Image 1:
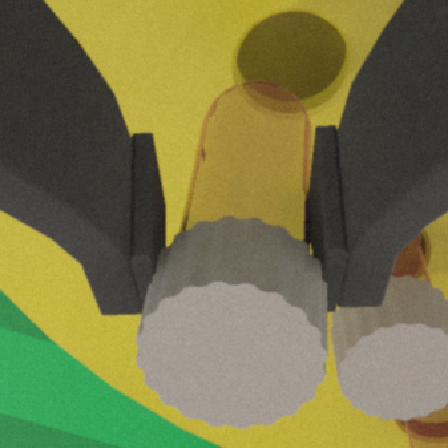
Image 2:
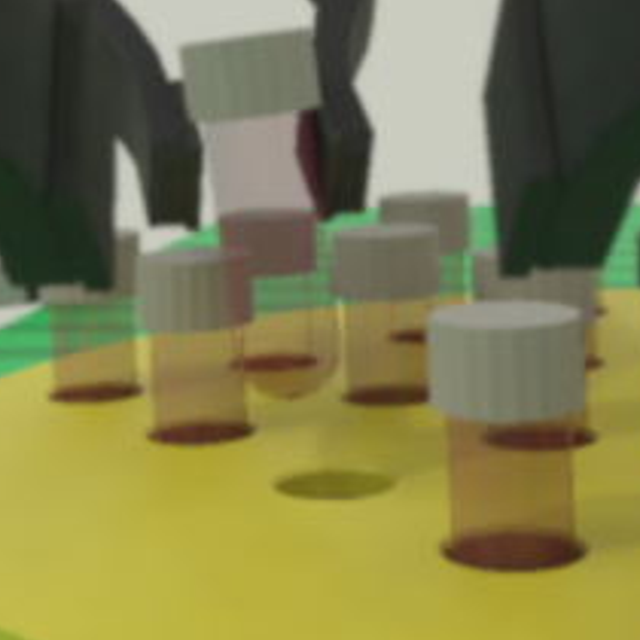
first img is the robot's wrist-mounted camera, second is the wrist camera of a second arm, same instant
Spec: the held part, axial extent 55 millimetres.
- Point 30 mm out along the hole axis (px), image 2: [326, 286]
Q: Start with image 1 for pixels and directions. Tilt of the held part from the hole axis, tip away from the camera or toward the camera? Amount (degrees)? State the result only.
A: Away, 0.8°
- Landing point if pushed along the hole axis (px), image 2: [298, 486]
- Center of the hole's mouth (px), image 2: [335, 481]
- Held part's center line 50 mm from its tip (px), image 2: [248, 71]
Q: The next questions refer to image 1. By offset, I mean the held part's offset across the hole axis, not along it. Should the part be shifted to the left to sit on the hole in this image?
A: No
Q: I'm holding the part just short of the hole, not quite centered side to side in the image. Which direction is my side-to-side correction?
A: Rightward.
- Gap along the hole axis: 13.7 mm
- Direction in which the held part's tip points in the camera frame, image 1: [0.10, -0.52, 0.85]
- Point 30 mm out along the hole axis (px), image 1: [307, 161]
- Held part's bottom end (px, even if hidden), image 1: [259, 110]
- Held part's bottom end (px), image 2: [294, 397]
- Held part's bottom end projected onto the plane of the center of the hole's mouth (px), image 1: [256, 70]
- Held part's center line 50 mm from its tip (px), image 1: [234, 325]
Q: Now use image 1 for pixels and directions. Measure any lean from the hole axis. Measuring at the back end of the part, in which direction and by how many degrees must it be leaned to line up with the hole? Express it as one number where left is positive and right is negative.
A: -5.4°
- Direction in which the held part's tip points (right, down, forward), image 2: [0.14, 0.99, 0.03]
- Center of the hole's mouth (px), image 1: [292, 65]
